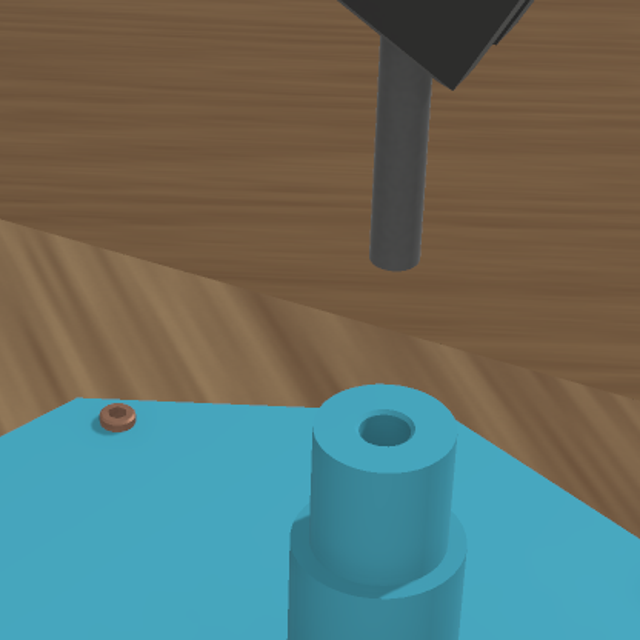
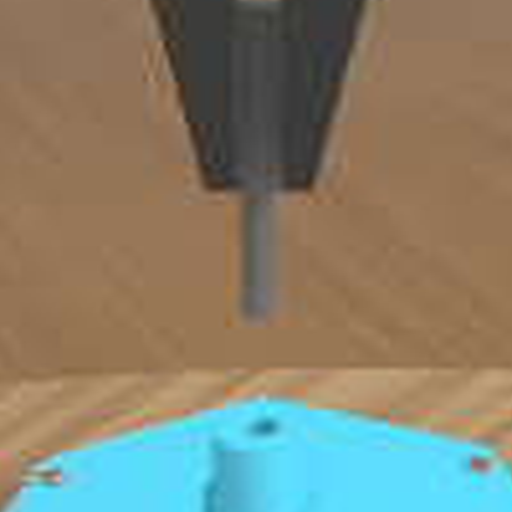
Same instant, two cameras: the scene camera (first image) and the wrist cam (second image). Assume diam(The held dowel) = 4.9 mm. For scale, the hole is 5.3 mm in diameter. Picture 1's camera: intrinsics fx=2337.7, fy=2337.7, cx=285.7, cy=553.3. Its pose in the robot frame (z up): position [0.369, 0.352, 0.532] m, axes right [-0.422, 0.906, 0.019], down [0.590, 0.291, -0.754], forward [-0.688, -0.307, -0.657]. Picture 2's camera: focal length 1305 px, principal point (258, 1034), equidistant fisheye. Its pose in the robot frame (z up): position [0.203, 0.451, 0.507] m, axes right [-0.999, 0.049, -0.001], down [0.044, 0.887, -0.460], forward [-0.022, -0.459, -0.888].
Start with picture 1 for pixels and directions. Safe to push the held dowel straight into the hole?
Yes. It's lined up and straight, so push it straight in.
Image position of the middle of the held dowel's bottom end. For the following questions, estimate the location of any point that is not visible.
(394, 257)
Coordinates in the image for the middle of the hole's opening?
(385, 427)
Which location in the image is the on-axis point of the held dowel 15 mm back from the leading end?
(402, 118)
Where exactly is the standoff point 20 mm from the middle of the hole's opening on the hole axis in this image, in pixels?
(394, 262)
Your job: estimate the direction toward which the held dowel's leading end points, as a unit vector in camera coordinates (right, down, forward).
[-0.02, 0.75, 0.66]
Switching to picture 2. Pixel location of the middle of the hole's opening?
(259, 425)
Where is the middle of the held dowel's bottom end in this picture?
(258, 312)
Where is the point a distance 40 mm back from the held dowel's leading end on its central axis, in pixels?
(258, 57)
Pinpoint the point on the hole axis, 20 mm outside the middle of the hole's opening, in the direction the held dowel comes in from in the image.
(259, 316)
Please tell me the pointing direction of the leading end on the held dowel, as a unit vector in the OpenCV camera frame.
[0.00, 0.46, 0.89]
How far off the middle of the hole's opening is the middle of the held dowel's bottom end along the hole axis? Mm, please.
20.6 mm
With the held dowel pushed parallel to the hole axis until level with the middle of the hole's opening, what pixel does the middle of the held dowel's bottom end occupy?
(259, 424)
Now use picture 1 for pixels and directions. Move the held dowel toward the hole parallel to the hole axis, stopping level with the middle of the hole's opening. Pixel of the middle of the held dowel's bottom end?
(384, 427)
